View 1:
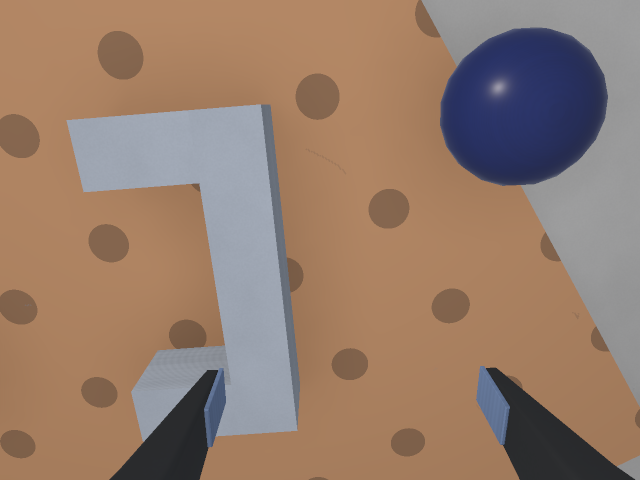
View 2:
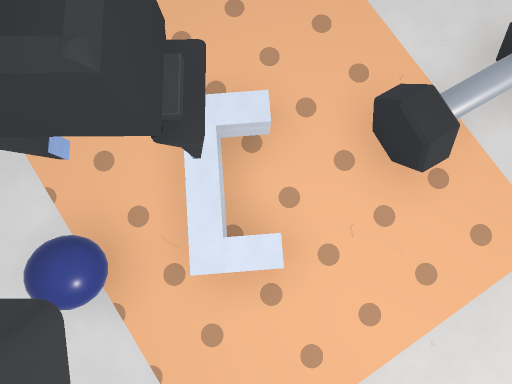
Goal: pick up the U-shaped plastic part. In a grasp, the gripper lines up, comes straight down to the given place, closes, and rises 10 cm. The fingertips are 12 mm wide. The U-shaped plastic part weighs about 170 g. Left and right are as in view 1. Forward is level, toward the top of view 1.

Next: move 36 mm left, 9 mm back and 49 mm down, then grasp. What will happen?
It's held firmly, and lifts cleanly.

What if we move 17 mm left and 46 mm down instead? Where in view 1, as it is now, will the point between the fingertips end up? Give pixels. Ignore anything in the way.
[302, 316]

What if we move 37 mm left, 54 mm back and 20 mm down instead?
[249, 474]

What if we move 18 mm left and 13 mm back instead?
[295, 420]

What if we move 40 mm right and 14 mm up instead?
[499, 414]

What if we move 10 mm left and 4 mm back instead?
[317, 396]

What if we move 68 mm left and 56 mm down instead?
[183, 305]

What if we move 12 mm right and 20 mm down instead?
[380, 350]

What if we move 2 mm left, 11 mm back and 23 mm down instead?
[341, 373]
